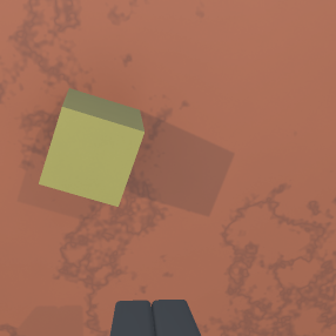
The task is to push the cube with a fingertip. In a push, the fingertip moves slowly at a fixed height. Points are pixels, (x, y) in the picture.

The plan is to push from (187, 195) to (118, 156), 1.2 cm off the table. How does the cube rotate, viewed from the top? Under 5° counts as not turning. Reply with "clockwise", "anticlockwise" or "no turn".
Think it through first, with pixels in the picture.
In the picture, it goes mostly left.
The center of mass is at (92, 144).
The push's line passes through the center of mass.
Pushing left, through the center of mass, slides it with almost no turn.
Answer: no turn
